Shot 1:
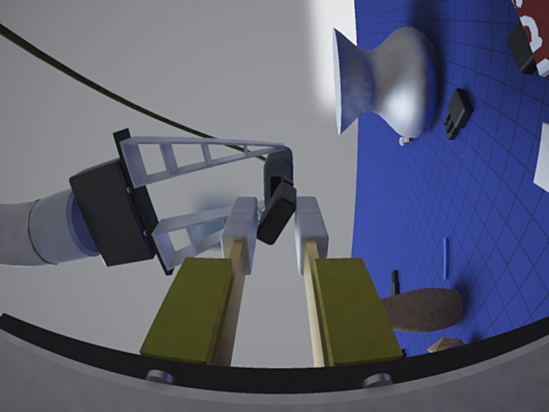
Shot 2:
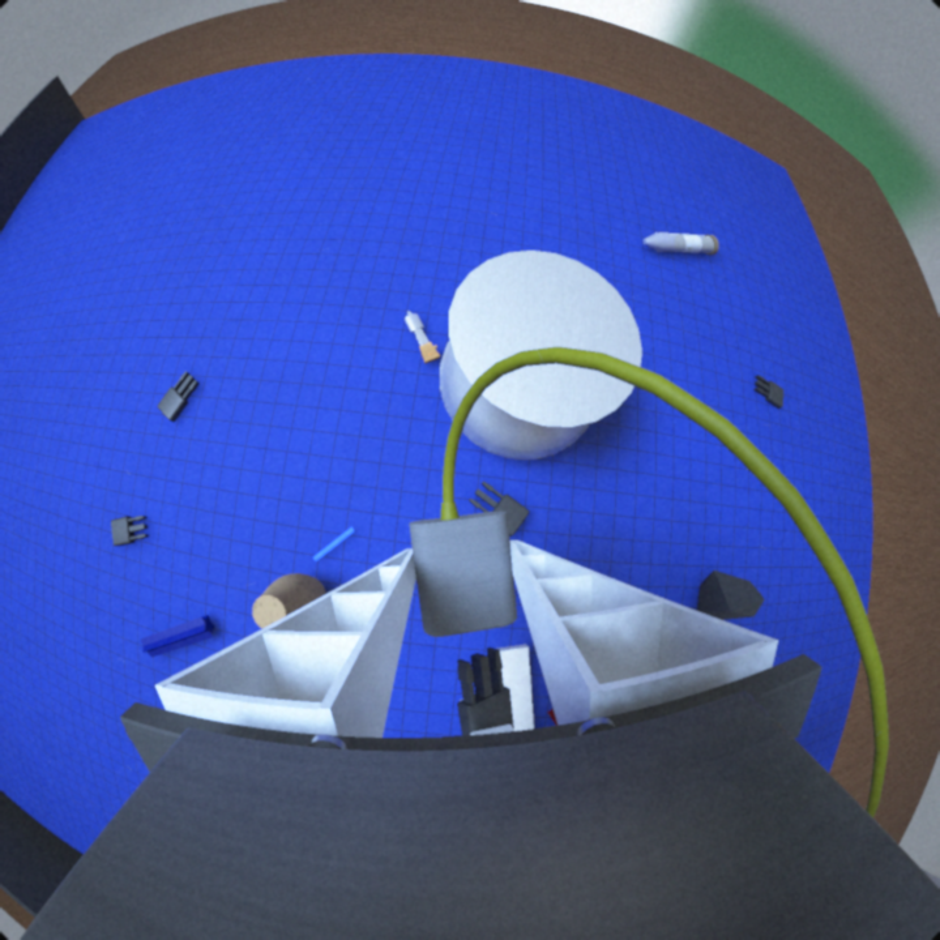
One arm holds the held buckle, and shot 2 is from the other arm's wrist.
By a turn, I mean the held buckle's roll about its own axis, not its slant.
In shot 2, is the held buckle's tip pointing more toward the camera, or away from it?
toward
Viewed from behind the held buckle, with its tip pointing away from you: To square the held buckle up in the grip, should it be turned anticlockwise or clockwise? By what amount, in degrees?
29 degrees anticlockwise
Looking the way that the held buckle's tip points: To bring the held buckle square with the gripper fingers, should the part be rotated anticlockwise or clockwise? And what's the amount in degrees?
29 degrees anticlockwise
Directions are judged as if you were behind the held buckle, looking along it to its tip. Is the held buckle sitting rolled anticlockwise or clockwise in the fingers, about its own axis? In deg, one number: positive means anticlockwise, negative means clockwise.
-29
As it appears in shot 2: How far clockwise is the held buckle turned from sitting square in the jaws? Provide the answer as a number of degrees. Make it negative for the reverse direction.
-29
